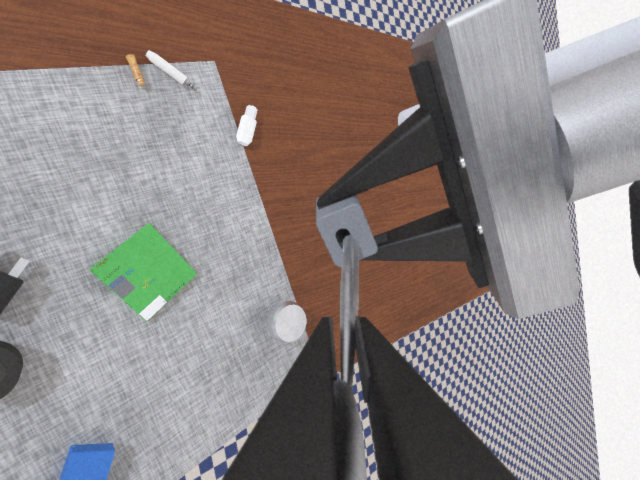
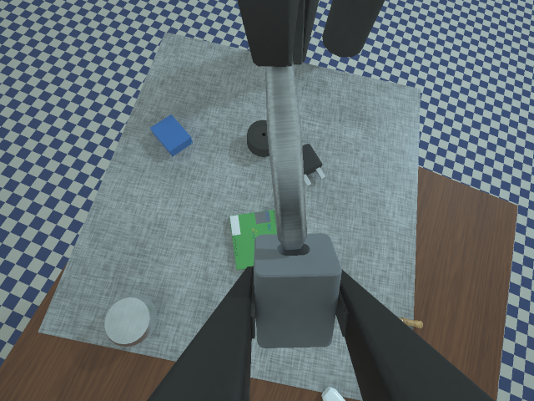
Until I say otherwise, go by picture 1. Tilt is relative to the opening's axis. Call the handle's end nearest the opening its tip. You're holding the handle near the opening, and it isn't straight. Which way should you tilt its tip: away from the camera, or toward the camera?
away

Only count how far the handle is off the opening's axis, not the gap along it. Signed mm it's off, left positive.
-3.2 mm

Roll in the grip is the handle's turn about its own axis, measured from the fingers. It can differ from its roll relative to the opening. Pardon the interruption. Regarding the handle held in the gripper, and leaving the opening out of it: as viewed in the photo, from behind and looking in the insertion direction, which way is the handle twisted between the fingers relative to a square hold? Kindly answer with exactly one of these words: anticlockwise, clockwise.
anticlockwise

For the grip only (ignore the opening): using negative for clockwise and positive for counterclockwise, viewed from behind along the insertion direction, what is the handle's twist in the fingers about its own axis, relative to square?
25°

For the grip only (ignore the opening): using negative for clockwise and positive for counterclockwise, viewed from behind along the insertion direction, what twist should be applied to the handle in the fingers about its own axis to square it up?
-25°

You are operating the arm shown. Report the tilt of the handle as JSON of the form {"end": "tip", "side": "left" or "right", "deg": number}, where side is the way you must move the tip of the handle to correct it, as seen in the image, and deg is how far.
{"end": "tip", "side": "left", "deg": 8}

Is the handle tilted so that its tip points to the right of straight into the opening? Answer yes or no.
yes
